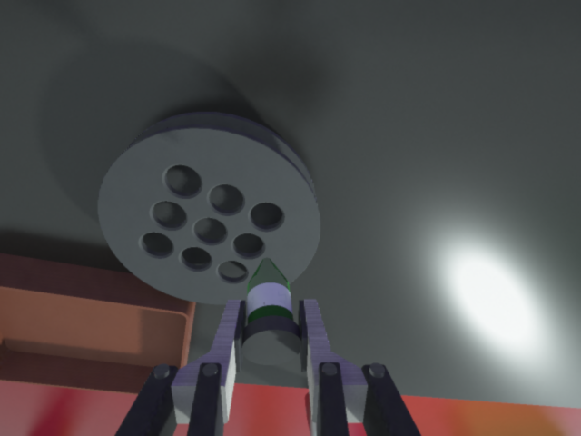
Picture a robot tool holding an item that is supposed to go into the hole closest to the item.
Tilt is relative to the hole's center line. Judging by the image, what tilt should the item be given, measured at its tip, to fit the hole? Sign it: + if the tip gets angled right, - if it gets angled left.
4°
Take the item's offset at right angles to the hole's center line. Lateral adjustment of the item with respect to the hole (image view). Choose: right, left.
Left
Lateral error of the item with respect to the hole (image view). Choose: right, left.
Right
